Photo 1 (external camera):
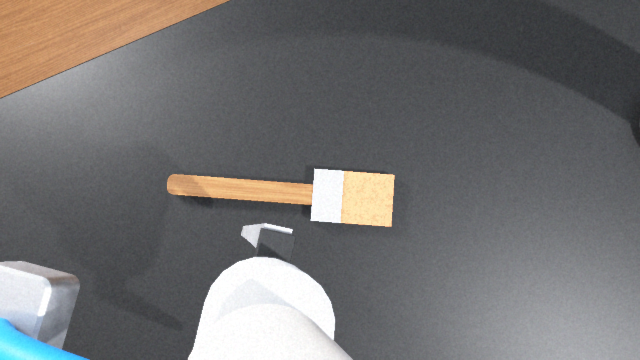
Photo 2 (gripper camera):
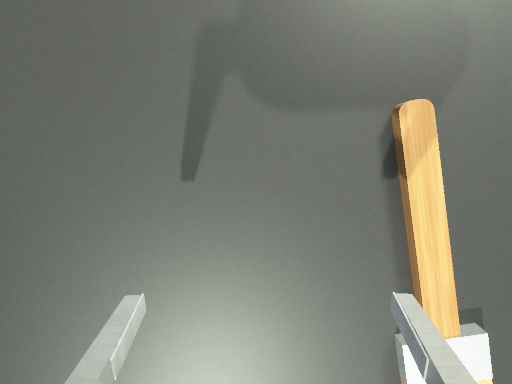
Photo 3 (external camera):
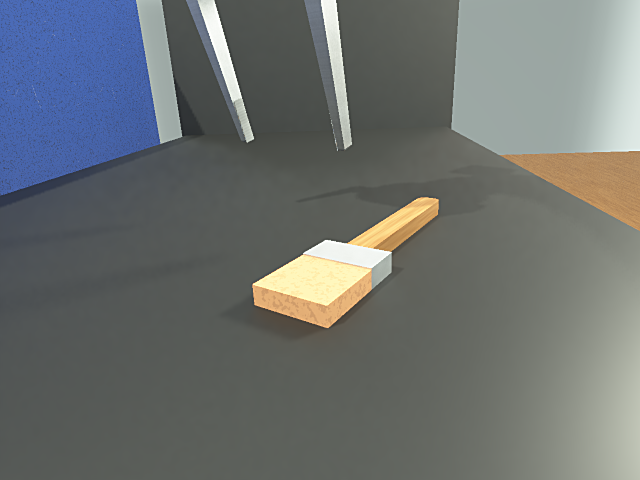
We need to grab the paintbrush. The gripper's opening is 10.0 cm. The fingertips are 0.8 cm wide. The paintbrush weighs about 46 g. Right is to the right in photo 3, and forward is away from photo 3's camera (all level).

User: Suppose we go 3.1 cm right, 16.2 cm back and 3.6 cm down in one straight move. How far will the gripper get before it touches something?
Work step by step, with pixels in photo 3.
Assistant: Path of the gripper's tip: (291, 144) to (343, 270)
Height above the table: 6.4 cm to 2.8 cm
Nothing is in the way.
Answer: All the way
